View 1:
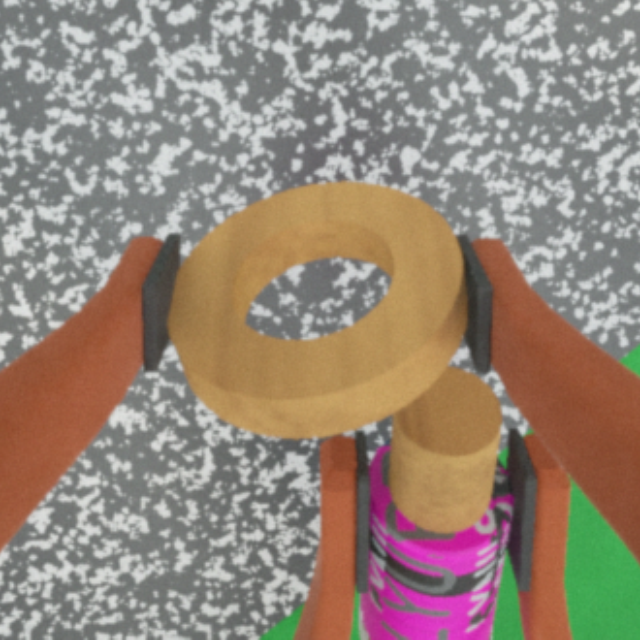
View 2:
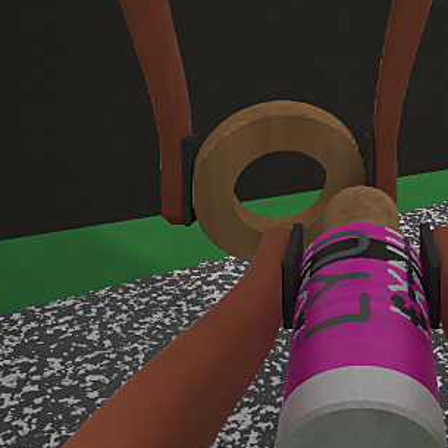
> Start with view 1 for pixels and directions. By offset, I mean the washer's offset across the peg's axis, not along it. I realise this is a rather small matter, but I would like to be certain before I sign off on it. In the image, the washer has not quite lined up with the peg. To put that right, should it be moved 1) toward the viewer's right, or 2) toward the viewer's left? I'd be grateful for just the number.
1

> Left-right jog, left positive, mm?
-17.5 mm

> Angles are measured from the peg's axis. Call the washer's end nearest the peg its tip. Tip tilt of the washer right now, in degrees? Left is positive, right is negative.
-12°

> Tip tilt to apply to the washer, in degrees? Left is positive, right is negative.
+12°

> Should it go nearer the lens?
Yes
